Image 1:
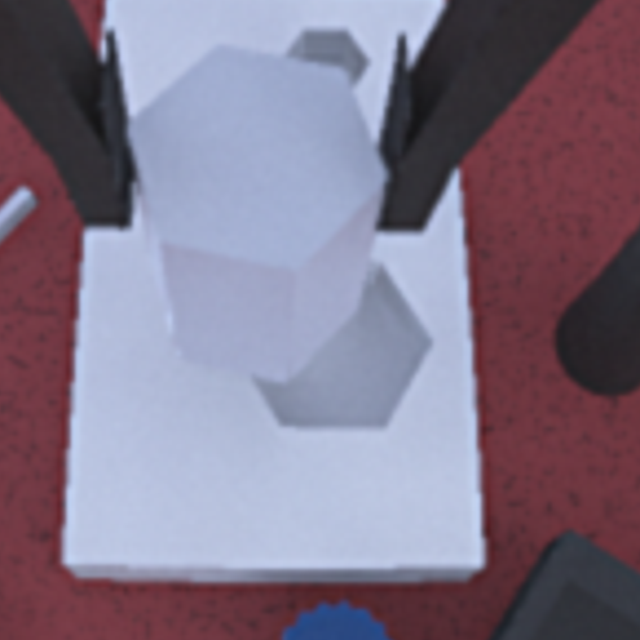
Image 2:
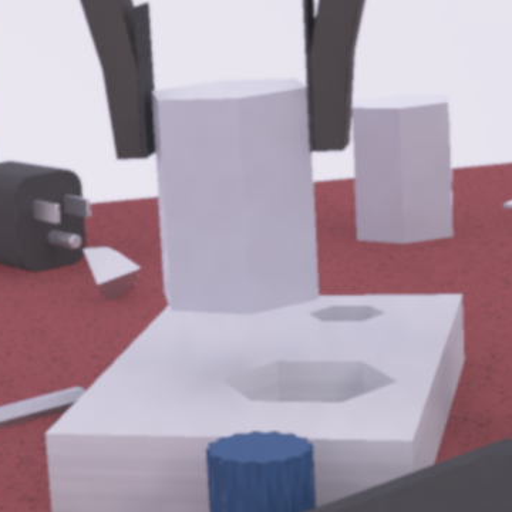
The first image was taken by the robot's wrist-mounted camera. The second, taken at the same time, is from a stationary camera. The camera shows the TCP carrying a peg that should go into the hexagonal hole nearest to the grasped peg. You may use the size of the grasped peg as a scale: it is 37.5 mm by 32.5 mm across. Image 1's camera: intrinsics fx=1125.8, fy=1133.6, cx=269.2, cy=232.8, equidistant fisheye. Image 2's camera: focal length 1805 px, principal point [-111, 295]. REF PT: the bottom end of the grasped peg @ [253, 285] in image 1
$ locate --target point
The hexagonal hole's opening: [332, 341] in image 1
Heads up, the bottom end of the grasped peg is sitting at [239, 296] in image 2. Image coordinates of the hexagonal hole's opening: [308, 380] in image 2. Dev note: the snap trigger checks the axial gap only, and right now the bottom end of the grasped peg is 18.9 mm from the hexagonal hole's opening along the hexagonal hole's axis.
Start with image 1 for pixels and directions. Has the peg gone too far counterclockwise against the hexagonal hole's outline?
No

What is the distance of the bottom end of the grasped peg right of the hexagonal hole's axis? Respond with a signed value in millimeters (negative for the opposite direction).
-15.3

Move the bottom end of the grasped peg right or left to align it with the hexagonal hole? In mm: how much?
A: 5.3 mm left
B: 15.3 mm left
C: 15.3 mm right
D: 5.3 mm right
C

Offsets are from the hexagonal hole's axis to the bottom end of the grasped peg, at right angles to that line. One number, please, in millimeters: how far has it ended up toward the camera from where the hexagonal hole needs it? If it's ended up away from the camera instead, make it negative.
-1.8 mm

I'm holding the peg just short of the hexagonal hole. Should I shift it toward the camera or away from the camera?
I should shift it toward the camera.

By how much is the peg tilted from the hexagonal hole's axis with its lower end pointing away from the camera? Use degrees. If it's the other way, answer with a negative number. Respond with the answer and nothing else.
0
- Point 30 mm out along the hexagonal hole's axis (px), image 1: [344, 279]
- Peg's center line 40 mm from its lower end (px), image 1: [255, 176]
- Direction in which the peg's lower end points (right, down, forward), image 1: [-0.02, 0.43, 0.90]
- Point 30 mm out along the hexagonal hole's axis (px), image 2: [301, 250]
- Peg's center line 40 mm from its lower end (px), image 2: [229, 121]
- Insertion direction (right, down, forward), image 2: [0.10, 0.97, 0.21]
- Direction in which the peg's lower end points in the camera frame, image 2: [0.10, 0.97, 0.21]
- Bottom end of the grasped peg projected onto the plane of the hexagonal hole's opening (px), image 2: [244, 376]
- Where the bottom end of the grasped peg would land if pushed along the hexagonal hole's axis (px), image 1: [253, 324]

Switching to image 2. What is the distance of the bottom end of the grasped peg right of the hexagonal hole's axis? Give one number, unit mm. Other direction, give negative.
-14.2
